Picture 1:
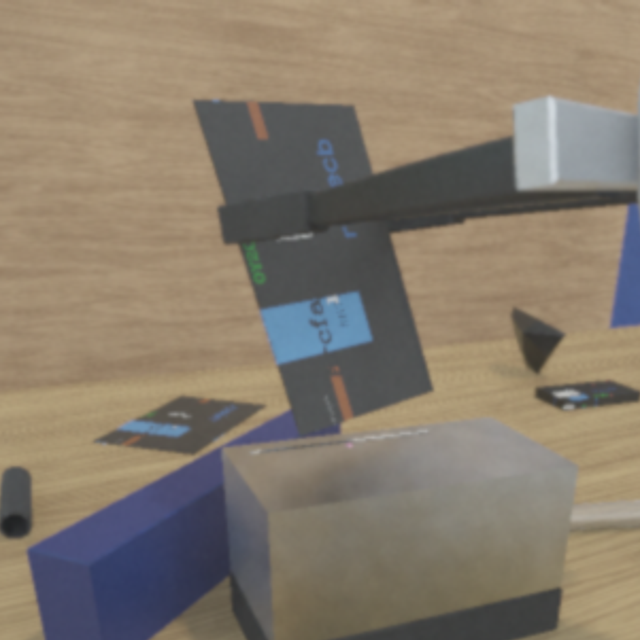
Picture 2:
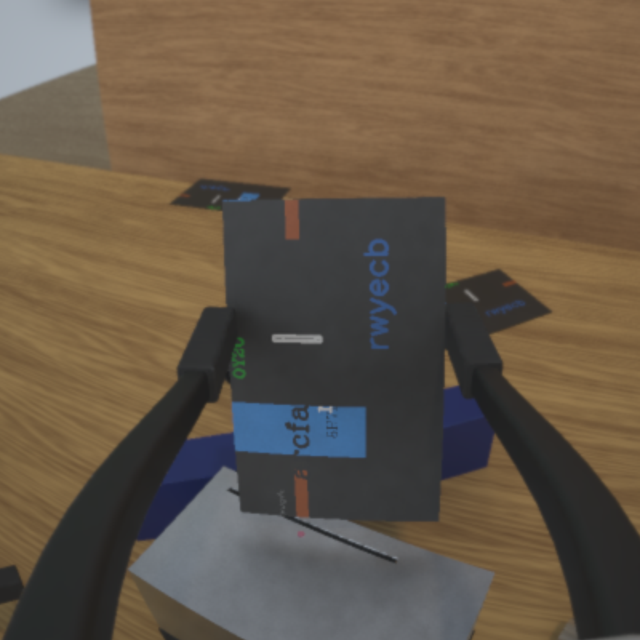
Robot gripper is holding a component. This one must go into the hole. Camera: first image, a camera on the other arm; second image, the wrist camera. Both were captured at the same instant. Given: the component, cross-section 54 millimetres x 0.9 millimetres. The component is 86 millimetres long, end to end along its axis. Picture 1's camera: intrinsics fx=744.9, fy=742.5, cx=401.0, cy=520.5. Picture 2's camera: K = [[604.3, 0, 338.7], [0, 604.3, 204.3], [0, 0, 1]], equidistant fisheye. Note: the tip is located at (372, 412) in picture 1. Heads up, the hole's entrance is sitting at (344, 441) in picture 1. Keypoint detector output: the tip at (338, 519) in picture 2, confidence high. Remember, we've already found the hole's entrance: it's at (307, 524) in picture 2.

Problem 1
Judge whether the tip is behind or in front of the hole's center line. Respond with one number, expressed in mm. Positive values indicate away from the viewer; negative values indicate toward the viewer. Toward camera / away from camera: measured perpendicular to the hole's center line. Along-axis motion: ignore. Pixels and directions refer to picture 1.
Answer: 4.6
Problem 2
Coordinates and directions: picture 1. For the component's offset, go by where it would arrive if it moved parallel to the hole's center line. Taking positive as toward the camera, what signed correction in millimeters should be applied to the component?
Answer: +4.6 mm
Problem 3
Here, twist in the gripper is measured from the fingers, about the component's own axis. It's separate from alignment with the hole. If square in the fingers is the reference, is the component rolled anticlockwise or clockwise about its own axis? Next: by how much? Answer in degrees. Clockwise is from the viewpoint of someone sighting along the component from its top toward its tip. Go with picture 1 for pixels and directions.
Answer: Clockwise, 7°
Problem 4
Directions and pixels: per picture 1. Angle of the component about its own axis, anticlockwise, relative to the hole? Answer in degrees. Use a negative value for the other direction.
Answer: 21
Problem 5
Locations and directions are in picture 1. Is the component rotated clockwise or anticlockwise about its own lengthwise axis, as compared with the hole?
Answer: Anticlockwise
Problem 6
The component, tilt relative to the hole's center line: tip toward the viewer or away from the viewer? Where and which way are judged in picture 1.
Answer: Toward
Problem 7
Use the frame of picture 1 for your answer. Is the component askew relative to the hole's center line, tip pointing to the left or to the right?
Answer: Right
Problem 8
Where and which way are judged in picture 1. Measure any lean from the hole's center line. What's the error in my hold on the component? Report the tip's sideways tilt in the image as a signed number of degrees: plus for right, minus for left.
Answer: 17°
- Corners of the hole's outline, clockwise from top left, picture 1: (253, 451), (425, 431), (427, 432), (255, 453)
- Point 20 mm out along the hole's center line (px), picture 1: (344, 373)
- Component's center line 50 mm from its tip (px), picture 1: (320, 238)
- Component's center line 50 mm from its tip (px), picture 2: (334, 345)
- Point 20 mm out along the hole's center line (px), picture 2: (303, 482)
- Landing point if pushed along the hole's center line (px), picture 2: (338, 533)
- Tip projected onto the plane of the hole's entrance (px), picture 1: (371, 436)
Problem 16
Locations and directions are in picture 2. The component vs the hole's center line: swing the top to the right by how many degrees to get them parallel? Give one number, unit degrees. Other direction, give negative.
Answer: -1
